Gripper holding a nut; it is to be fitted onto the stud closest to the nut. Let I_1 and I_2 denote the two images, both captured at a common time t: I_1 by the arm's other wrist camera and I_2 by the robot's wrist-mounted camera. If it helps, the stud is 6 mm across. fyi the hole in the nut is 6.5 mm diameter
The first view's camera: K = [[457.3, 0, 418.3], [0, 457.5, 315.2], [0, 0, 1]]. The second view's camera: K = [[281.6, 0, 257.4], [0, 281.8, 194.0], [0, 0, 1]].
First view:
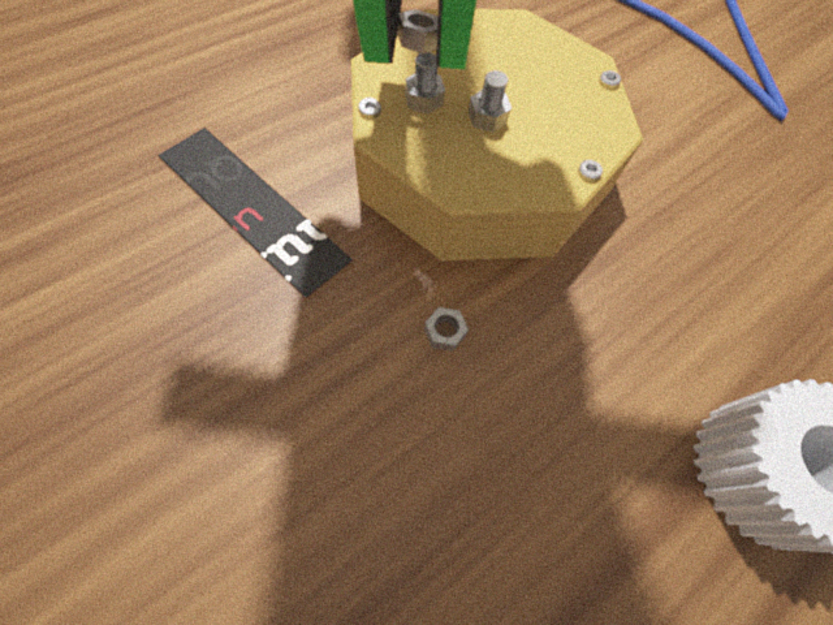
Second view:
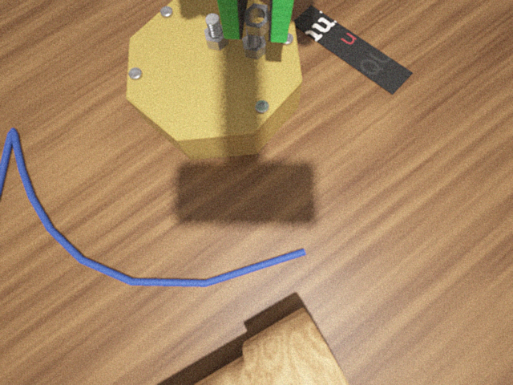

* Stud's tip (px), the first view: [427, 59]
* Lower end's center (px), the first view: [417, 42]
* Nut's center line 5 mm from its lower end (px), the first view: [420, 20]
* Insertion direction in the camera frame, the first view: [-0.05, 0.42, 0.91]
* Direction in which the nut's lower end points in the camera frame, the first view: [-0.15, 0.55, 0.82]
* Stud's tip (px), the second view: [252, 27]
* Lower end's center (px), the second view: [258, 25]
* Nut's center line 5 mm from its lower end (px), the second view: [256, 15]
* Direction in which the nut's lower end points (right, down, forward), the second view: [0.15, 0.11, 0.98]
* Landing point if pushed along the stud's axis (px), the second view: [258, 31]
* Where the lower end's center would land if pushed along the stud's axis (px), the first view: [417, 53]

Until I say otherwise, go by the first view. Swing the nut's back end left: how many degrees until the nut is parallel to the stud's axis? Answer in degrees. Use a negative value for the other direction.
5

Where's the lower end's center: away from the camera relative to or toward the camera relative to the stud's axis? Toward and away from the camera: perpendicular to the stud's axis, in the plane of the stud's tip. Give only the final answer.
Away

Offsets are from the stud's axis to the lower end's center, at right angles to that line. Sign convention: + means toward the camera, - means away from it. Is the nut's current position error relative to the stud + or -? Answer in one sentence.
The error is -.

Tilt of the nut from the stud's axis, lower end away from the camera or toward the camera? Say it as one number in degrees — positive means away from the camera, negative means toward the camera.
-9

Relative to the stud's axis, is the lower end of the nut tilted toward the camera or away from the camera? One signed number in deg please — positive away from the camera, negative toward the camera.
-9

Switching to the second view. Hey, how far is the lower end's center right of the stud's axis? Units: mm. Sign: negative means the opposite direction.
2.4

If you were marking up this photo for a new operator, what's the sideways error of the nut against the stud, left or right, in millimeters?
Right, 2.4 mm
